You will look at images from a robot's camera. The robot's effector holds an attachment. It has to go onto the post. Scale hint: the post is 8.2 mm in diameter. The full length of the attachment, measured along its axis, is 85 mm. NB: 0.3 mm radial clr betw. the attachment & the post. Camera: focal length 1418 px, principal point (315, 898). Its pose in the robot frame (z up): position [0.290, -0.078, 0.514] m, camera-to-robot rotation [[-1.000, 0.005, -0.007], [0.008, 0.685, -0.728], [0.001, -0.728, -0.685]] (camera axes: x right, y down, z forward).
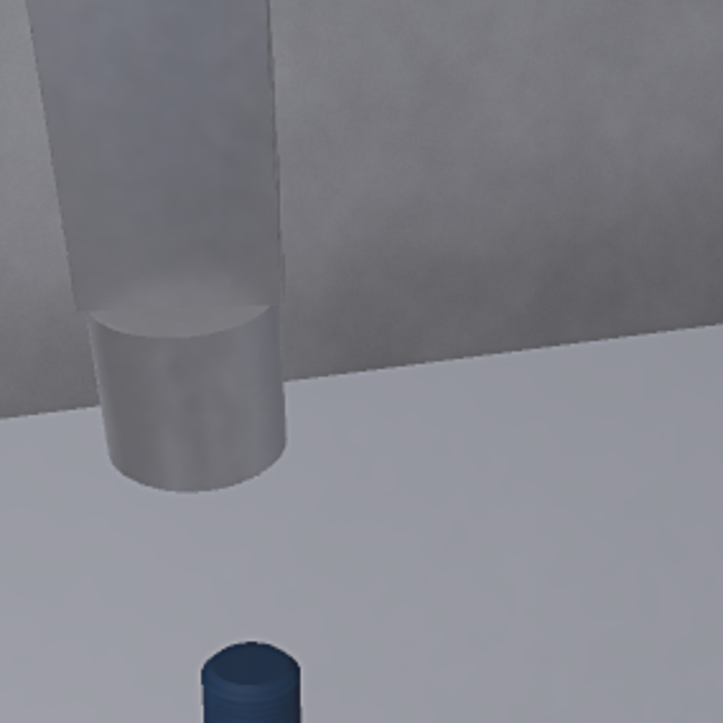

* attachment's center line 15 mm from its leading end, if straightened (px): (185, 231)

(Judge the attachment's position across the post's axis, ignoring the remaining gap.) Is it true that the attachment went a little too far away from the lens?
Yes

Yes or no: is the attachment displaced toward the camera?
No
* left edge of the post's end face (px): (212, 664)
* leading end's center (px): (197, 446)

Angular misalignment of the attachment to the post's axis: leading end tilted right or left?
right

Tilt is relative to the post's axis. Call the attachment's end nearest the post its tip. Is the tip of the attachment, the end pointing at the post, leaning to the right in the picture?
Yes
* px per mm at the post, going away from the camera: 6.9

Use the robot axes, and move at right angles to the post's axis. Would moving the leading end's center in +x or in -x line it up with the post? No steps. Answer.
-x

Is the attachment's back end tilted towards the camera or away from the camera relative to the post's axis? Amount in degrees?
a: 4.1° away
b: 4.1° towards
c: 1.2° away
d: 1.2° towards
b
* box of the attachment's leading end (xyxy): [108, 402, 286, 494]

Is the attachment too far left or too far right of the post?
left

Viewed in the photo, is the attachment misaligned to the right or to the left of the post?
Left
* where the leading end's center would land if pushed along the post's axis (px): (209, 654)
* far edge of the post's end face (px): (249, 642)
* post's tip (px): (250, 663)
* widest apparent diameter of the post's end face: 77 px
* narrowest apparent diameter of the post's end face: 43 px

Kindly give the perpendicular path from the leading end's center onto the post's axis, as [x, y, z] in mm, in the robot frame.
[-3.4, 1.3, 0.0]

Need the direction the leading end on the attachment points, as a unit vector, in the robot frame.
[-0.04, -0.07, -1.00]
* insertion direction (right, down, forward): [0.00, 0.73, 0.68]
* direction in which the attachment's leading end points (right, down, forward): [0.04, 0.68, 0.73]

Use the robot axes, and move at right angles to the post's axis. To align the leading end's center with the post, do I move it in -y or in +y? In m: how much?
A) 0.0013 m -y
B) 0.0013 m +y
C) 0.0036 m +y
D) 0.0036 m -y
B
